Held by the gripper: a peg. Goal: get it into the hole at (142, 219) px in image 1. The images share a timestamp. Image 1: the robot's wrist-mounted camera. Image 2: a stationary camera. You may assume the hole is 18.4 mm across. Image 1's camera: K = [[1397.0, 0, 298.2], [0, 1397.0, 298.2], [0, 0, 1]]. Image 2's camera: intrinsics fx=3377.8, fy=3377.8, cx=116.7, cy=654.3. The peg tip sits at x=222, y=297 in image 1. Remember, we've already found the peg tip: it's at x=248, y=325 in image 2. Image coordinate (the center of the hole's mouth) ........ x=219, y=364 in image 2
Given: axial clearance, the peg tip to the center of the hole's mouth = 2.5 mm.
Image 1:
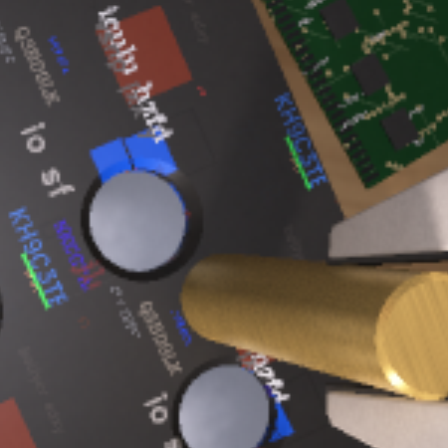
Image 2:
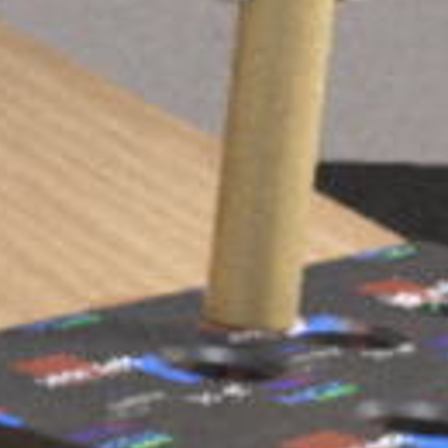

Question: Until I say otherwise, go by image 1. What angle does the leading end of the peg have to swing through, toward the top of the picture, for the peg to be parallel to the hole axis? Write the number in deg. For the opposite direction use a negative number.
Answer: -3
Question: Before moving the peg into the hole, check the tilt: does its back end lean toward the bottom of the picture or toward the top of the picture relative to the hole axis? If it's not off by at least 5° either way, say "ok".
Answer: ok
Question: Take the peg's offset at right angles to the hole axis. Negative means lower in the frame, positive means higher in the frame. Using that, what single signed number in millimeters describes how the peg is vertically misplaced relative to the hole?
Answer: -14 mm
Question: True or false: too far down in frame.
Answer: True
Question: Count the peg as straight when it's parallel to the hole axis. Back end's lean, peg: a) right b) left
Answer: a
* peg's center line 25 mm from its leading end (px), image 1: x=270, y=306
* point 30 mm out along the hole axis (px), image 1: x=176, y=211
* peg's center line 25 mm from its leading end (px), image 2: x=265, y=179
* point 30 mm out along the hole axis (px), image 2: x=241, y=185
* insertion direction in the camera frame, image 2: [-0.11, 0.94, 0.33]
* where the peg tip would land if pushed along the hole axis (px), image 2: x=246, y=340
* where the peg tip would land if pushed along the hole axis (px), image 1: x=219, y=297
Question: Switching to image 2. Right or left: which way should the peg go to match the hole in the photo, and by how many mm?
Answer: Left, 4 mm
